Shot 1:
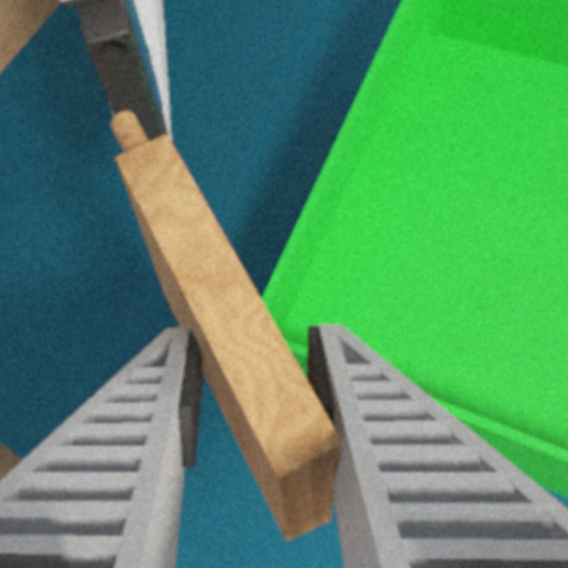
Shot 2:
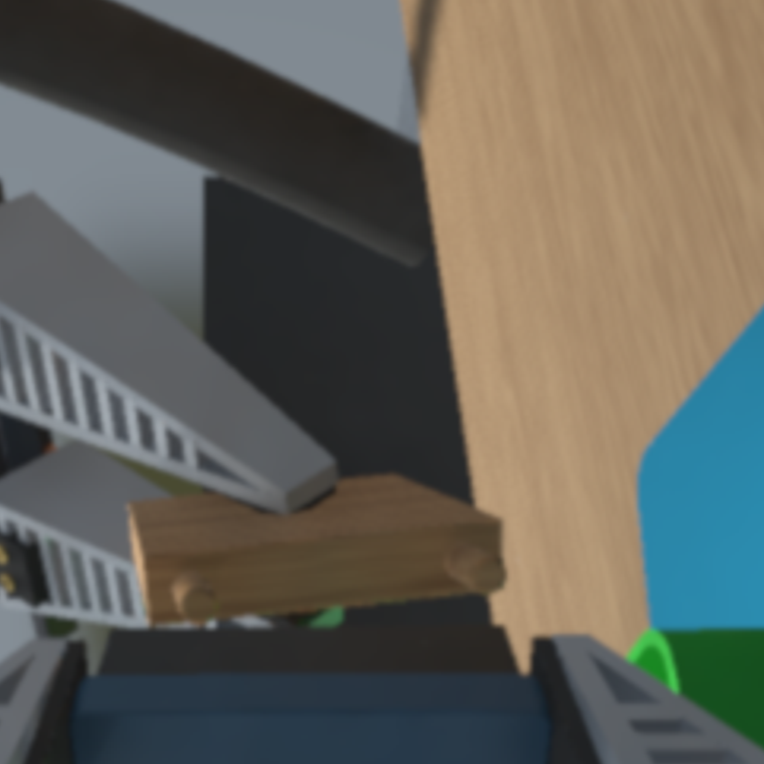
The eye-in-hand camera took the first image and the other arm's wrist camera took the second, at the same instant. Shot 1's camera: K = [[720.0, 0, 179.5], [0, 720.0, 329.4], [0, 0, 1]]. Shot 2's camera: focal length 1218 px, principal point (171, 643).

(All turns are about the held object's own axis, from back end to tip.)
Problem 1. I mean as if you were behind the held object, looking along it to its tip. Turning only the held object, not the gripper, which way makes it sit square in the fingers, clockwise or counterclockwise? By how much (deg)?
Clockwise, 3.6°
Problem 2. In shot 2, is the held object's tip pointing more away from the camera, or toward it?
Toward
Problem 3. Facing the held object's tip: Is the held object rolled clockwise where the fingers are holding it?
Yes
